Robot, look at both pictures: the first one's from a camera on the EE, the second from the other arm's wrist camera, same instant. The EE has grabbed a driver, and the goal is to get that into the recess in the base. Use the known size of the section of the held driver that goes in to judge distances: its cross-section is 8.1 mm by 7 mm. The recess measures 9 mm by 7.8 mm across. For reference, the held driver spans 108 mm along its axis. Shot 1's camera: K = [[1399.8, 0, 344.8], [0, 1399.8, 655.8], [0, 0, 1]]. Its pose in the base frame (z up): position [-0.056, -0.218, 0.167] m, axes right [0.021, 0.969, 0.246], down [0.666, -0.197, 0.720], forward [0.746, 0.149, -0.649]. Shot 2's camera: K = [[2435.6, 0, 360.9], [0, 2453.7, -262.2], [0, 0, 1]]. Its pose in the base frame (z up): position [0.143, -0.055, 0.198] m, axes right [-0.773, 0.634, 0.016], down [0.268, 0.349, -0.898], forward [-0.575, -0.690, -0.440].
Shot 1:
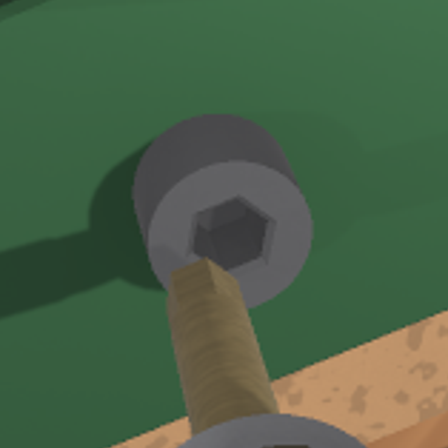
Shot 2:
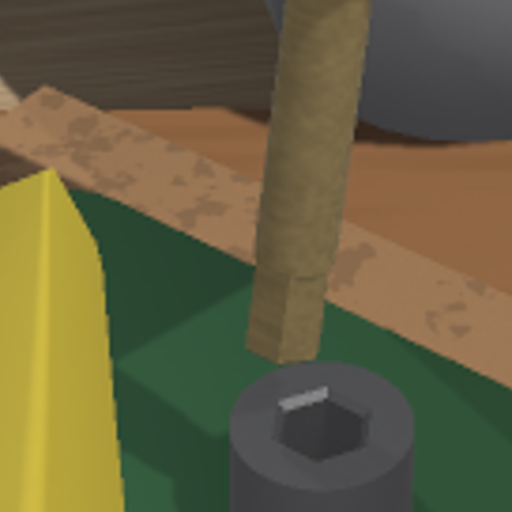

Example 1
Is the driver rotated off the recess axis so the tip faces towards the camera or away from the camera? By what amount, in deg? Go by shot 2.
Towards, 9 degrees
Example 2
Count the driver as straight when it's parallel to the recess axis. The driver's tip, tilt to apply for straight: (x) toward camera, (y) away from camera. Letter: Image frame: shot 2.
y
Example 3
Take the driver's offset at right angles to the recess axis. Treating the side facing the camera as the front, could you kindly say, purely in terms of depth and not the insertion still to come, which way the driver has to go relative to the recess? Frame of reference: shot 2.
Toward the front
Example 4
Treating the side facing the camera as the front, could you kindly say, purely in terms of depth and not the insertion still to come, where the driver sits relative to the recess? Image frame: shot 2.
Behind it
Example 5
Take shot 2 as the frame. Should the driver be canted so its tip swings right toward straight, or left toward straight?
Right
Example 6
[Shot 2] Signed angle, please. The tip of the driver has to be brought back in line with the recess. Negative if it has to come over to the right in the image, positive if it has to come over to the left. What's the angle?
-7°
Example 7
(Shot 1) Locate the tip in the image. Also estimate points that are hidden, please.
[201, 292]
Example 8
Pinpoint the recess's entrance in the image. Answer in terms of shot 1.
[231, 240]
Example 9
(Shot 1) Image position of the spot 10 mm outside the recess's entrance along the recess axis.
[249, 290]
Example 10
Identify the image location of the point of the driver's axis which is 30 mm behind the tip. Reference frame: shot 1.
[235, 422]
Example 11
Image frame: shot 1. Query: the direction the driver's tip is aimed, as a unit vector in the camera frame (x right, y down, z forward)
[-0.18, -0.59, 0.79]
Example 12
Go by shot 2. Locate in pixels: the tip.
[282, 346]
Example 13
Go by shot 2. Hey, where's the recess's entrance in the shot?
[321, 423]
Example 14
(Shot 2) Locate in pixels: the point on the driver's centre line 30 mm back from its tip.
[320, 64]
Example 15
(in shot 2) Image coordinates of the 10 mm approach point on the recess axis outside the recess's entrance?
[322, 342]
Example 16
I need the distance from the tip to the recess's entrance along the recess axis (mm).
7.0 mm
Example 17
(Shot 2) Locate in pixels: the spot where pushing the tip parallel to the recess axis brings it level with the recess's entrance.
[282, 403]
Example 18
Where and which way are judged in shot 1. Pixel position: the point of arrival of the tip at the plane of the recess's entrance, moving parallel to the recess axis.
[189, 256]
